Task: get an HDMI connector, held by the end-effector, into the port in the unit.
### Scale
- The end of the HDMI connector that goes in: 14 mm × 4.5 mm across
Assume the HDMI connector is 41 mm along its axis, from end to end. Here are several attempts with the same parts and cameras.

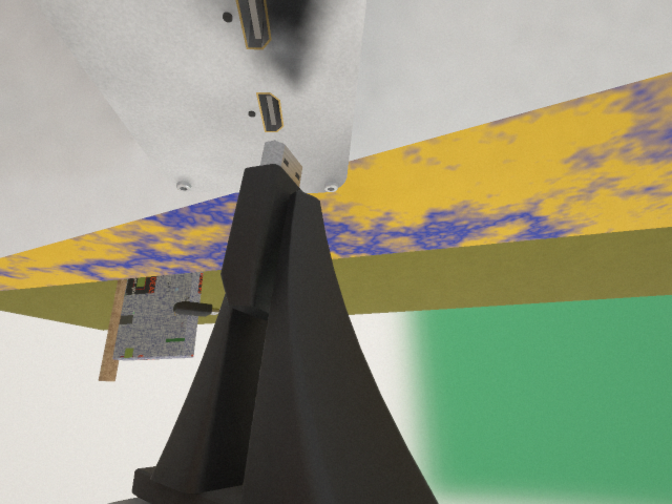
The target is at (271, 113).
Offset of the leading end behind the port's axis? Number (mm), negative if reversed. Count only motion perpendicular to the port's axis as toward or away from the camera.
-1.0
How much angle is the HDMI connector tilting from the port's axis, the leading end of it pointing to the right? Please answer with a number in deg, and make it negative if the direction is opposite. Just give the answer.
7
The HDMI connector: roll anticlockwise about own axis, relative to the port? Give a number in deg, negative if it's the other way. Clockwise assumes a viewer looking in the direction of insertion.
24
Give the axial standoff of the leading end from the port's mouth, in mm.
14.1 mm

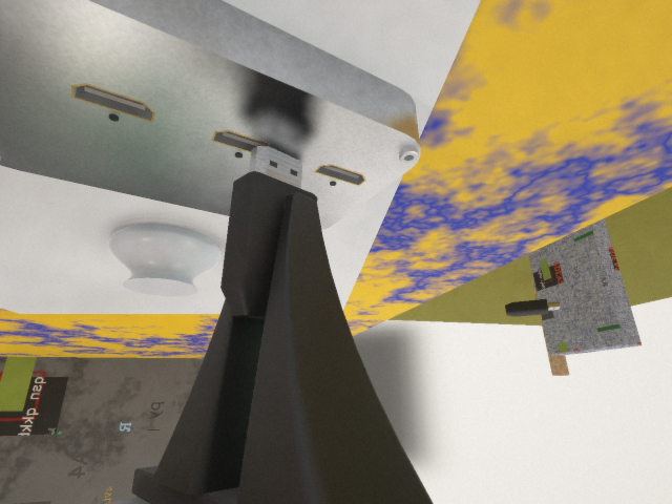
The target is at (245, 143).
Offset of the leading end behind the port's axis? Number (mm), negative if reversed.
2.8
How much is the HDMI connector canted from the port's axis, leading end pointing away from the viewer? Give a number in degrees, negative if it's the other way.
-7
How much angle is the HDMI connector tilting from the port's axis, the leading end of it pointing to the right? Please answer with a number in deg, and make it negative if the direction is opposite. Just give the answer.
2
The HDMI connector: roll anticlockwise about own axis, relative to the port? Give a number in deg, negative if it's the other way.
-12
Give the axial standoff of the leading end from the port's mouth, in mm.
0.6 mm

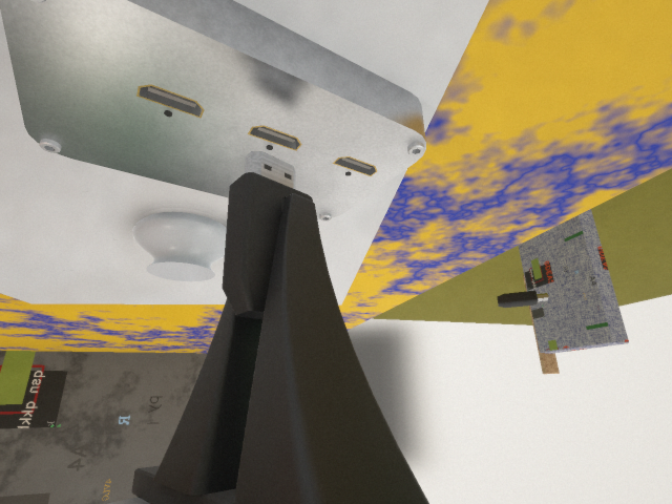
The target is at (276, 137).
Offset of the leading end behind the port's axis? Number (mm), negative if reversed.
-4.6
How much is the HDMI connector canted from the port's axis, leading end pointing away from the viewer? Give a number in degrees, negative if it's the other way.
1
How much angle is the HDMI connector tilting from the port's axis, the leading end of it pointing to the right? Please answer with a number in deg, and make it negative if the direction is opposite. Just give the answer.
-1
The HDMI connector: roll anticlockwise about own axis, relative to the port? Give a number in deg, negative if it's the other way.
-11
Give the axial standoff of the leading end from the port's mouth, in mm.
11.4 mm

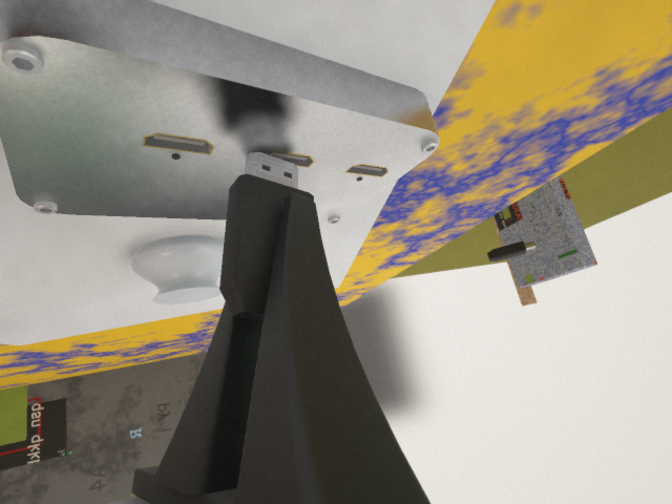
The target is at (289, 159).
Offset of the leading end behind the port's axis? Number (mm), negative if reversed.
-2.6
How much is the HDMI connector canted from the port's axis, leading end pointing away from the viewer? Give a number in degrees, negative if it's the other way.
4
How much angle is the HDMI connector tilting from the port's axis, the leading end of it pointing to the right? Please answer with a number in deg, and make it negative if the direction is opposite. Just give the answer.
11
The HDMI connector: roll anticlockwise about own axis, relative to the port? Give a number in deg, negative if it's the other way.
-1
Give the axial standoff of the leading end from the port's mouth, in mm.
1.6 mm

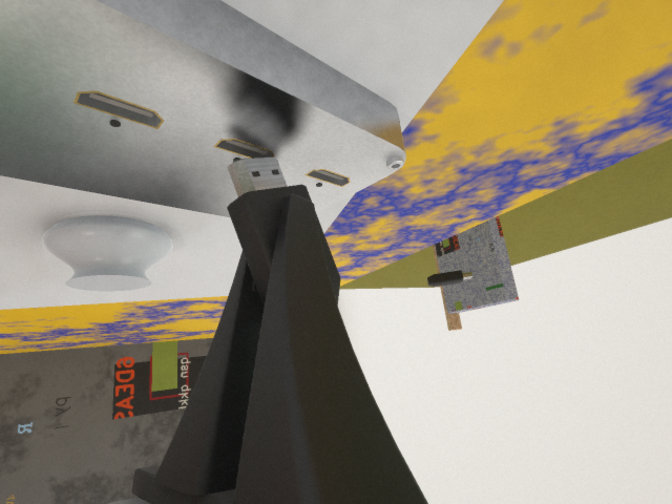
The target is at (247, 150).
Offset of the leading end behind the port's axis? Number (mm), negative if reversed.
1.0
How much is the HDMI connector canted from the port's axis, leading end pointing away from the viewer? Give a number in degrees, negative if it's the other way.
-11
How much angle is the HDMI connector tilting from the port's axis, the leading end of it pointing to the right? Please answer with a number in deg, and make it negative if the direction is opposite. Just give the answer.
-17
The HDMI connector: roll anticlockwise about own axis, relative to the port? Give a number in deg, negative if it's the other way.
0
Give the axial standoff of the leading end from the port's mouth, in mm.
2.4 mm

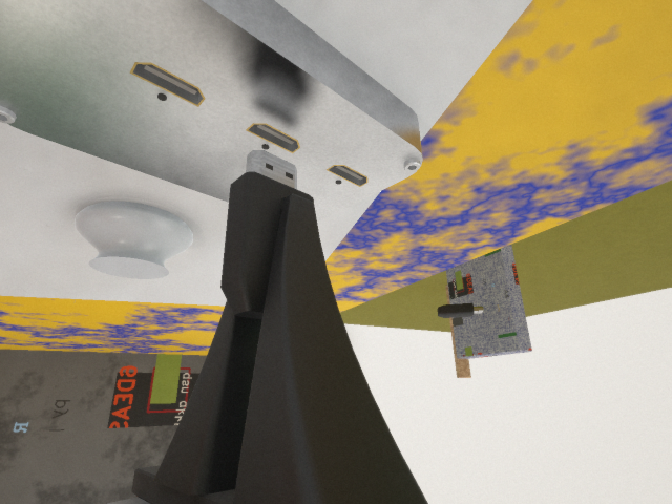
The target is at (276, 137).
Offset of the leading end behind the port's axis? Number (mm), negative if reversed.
0.0
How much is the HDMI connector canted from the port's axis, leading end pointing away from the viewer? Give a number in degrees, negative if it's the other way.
0
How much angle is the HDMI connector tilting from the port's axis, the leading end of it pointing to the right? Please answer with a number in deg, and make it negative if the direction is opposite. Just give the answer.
0
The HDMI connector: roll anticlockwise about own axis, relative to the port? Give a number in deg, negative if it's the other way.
0
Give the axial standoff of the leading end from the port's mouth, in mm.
7.5 mm

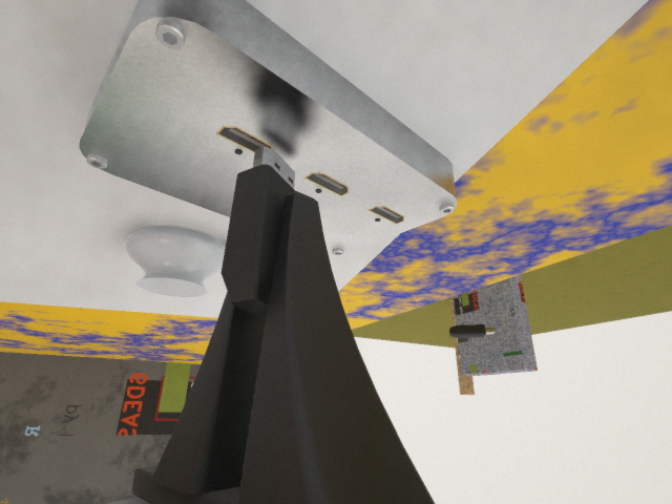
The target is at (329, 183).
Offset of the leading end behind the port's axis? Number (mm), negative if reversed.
-12.9
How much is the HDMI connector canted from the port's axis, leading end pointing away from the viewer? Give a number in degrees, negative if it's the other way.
6
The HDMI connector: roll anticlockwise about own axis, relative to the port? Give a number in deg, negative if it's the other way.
-20
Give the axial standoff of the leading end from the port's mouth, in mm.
3.1 mm

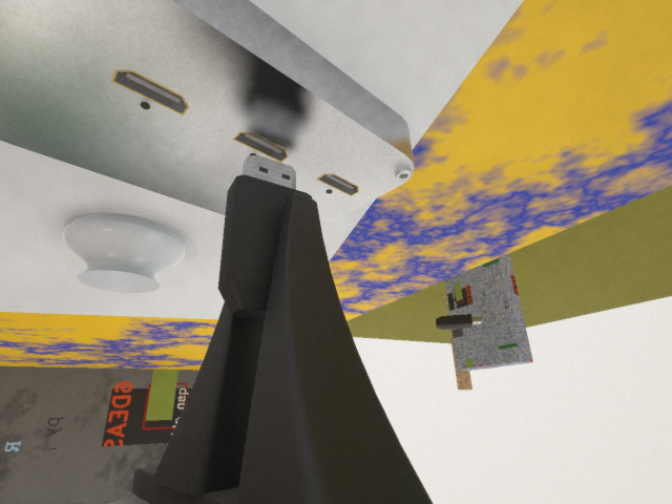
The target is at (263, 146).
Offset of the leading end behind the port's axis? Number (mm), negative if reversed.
2.2
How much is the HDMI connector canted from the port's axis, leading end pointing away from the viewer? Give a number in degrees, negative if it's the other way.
2
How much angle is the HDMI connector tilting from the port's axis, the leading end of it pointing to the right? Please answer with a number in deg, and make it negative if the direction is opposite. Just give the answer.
0
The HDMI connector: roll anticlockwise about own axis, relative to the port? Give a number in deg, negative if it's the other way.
12
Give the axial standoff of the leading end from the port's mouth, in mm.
4.1 mm
